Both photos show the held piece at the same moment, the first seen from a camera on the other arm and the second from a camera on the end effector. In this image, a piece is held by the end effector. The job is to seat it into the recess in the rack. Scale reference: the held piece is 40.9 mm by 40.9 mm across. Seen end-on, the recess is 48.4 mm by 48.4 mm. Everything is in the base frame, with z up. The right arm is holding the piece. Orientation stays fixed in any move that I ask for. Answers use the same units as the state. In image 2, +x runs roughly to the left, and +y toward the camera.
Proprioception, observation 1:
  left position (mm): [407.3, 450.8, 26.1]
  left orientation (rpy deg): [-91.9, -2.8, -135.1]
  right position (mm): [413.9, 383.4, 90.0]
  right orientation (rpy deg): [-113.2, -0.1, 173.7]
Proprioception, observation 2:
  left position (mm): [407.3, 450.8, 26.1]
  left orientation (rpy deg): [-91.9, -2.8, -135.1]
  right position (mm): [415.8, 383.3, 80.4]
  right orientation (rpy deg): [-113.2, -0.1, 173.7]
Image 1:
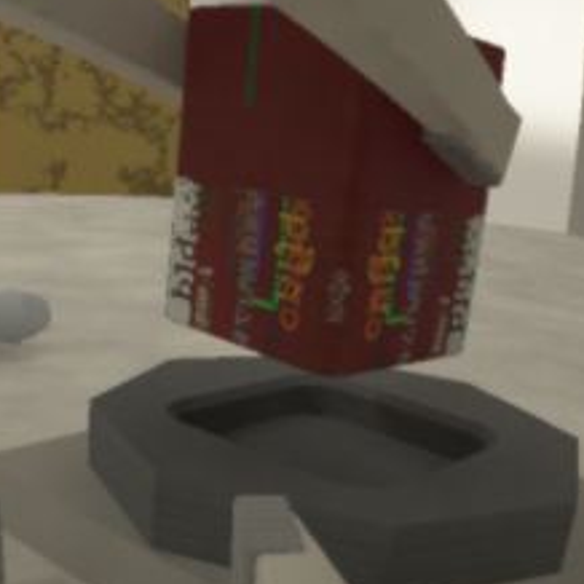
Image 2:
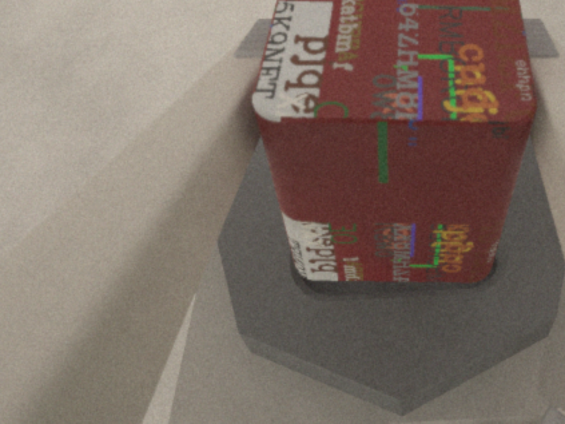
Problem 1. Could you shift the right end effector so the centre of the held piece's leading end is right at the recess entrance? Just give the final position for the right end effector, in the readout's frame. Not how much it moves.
[415.0, 373.8, 62.3]
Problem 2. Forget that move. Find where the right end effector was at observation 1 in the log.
[413.9, 383.4, 90.0]
